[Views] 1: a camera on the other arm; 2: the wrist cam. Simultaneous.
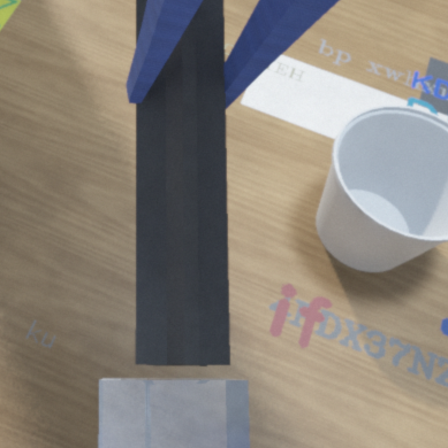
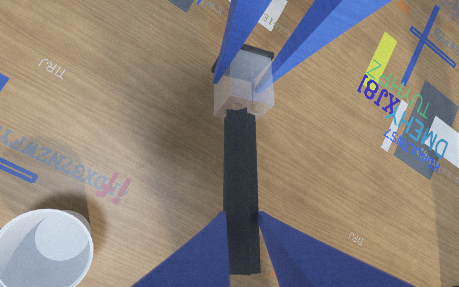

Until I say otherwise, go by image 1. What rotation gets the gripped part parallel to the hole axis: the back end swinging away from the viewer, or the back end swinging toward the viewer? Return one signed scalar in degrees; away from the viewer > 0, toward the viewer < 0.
-1
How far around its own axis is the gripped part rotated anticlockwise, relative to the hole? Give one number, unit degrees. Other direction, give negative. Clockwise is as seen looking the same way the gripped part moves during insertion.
16
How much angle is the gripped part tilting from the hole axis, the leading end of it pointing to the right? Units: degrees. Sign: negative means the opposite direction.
0
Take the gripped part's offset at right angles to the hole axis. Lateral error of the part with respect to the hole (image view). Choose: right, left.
Right
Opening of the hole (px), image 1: (168, 379)
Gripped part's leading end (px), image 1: (181, 365)
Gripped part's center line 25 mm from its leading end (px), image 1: (181, 244)
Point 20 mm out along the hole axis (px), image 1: (167, 282)
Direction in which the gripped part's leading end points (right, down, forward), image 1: [-0.01, 0.99, -0.13]
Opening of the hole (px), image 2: (242, 111)
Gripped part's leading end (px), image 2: (238, 114)
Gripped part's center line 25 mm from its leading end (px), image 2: (239, 155)
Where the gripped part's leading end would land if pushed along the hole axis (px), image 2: (238, 110)
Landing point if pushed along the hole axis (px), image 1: (182, 379)
